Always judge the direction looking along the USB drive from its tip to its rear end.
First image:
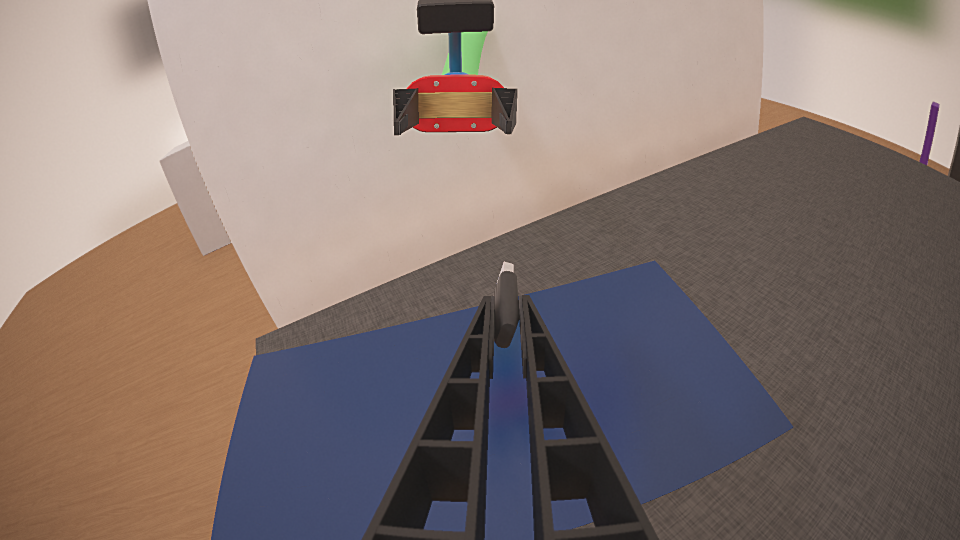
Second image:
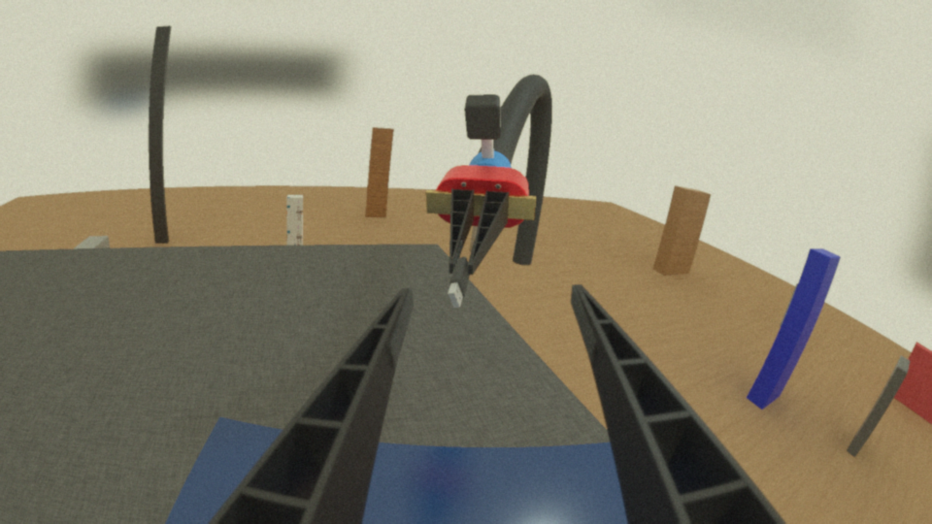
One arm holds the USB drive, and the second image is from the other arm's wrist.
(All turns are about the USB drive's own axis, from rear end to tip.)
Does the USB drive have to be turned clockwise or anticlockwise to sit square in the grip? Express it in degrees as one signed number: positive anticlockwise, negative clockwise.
-18
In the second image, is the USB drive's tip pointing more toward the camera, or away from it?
toward
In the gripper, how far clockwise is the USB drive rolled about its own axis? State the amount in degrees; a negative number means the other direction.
-18
